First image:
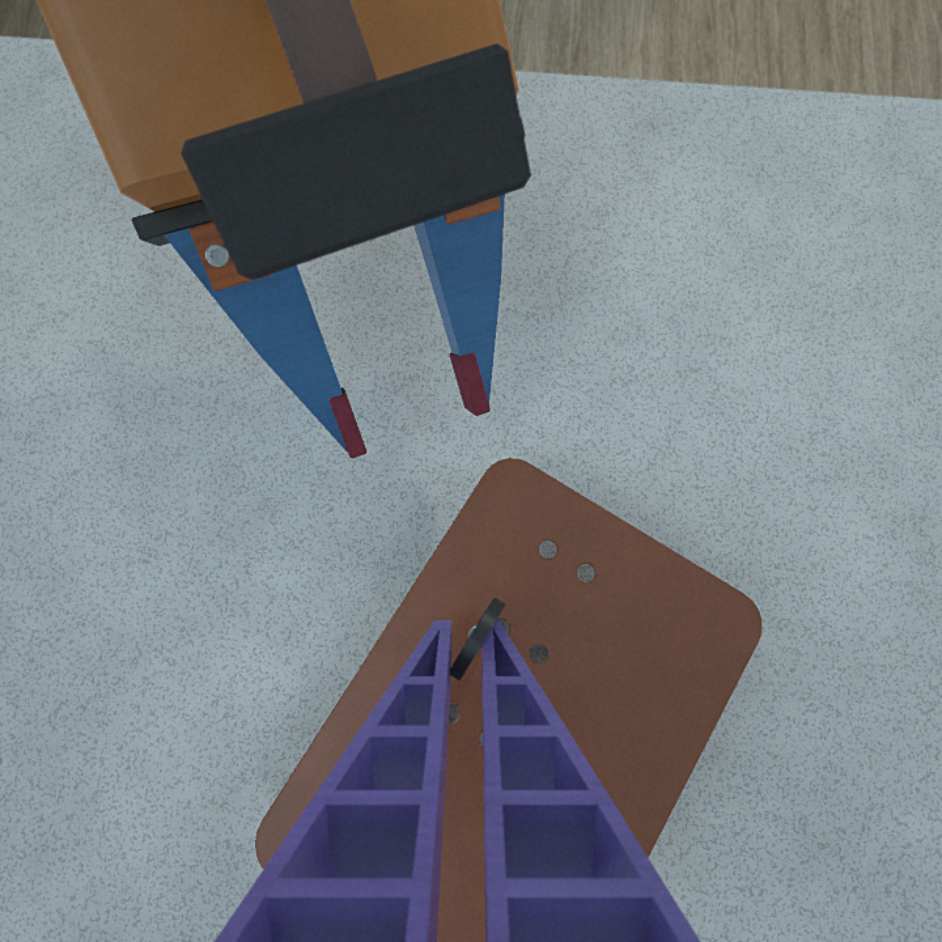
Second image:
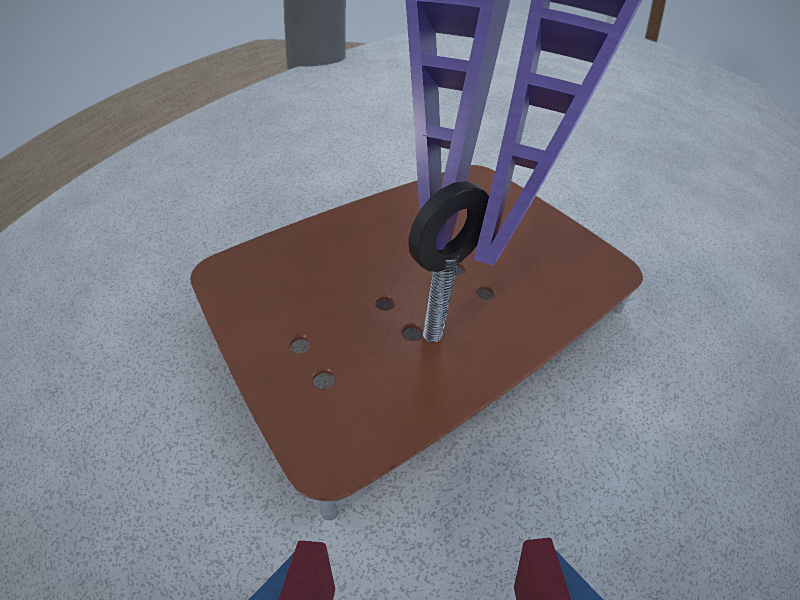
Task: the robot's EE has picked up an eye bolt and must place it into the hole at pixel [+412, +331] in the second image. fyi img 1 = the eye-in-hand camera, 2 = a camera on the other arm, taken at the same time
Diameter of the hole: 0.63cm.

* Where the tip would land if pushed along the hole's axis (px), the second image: x=432, y=335
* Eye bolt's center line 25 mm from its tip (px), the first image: x=479, y=635
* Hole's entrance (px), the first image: x=500, y=628
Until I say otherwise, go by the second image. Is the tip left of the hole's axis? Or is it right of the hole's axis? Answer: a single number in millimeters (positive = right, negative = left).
6.0
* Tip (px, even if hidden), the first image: x=481, y=631
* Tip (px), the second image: x=432, y=335
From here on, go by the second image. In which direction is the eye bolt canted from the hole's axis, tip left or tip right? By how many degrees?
2 degrees left
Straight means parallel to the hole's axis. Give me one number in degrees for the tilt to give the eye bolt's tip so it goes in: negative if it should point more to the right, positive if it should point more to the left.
-2°
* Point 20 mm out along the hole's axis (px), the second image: x=416, y=283
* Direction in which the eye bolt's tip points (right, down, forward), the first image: [0.04, 0.22, 0.98]
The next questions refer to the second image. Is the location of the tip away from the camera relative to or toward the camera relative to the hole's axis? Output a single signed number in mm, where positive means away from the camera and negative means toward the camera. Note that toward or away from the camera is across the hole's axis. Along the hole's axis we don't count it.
-0.8
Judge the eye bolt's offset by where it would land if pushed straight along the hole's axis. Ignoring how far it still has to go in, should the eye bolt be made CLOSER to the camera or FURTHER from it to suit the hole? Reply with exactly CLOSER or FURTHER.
FURTHER
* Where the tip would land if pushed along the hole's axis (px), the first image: x=481, y=631
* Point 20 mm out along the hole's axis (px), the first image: x=502, y=632
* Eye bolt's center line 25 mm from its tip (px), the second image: x=443, y=274
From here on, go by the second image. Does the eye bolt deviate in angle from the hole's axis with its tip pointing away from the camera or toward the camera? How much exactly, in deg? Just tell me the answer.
1 degree away
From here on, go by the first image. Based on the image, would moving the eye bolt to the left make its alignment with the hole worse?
Yes
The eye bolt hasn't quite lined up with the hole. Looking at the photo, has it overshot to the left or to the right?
It has overshot to the left.
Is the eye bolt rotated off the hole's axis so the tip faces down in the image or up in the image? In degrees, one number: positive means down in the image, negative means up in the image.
0
